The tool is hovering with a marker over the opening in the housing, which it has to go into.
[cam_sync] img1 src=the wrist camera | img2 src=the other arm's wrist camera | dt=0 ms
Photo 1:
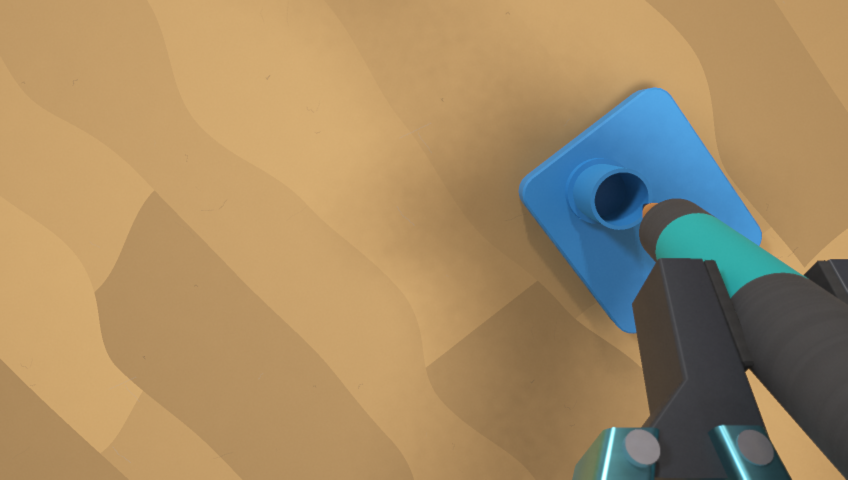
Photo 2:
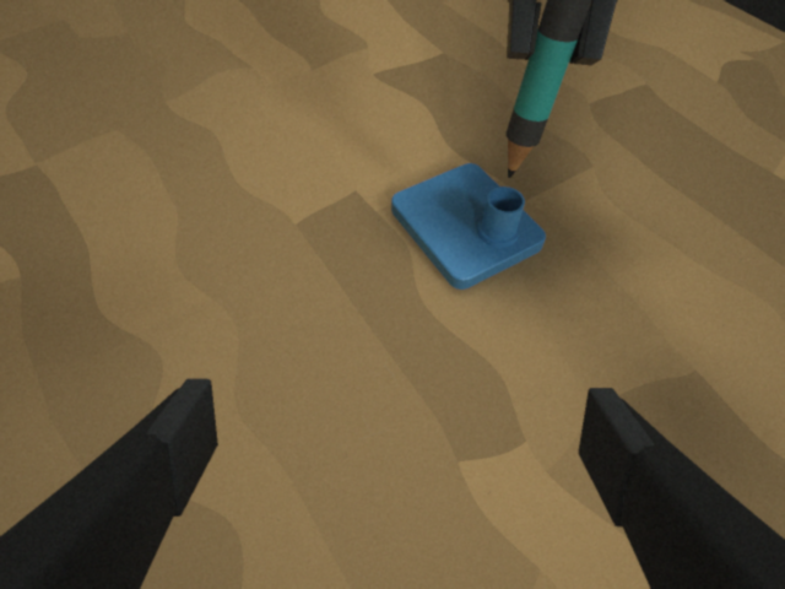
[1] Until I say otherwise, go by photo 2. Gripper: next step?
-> Tilt the marker's rear end 4 degrees to the left and 8 degrees nearer to the camera, pivoting on its leading end. Move the marker 1.3 mm to the right. Then guide it straight in.
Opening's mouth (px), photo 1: (621, 199)
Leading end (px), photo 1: (645, 206)
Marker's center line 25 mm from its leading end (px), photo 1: (673, 231)
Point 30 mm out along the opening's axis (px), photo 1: (659, 213)
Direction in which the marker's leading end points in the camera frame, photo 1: [0.08, -0.31, 0.95]
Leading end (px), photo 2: (509, 177)
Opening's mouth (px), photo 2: (506, 199)
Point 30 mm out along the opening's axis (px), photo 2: (516, 157)
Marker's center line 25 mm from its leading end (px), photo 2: (523, 135)
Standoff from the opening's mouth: 16.5 mm
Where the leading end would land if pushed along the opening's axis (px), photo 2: (503, 199)
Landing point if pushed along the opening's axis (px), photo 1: (625, 199)
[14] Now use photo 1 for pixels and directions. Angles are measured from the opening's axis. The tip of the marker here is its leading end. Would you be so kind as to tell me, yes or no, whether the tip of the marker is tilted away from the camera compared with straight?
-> Yes
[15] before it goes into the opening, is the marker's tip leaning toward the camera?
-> no
